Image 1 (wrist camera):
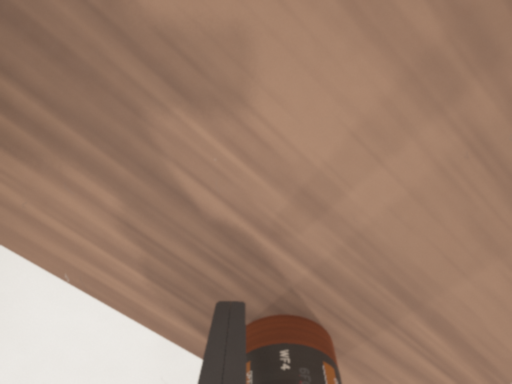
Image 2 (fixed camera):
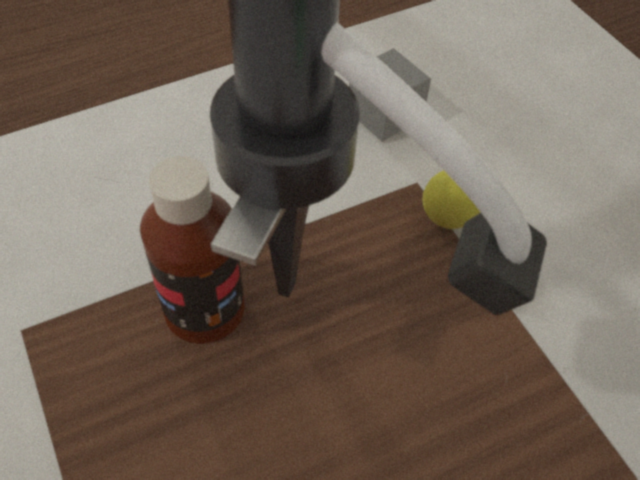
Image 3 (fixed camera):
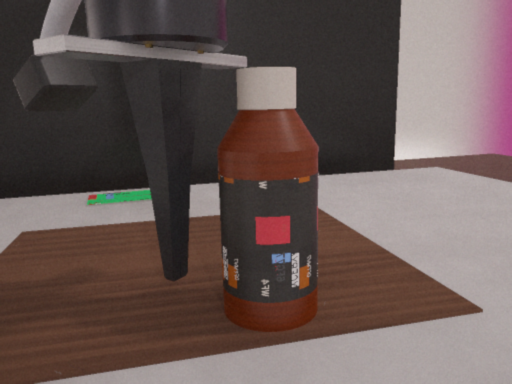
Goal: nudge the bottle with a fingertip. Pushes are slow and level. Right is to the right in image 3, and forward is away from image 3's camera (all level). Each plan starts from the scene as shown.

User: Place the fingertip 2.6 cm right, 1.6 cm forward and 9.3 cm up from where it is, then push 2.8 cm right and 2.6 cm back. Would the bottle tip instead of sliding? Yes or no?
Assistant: Yes

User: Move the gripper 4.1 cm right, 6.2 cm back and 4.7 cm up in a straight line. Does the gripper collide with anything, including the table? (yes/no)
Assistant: no

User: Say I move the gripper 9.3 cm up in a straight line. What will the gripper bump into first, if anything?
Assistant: Nothing

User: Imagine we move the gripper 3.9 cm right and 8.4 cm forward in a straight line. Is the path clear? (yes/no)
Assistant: yes
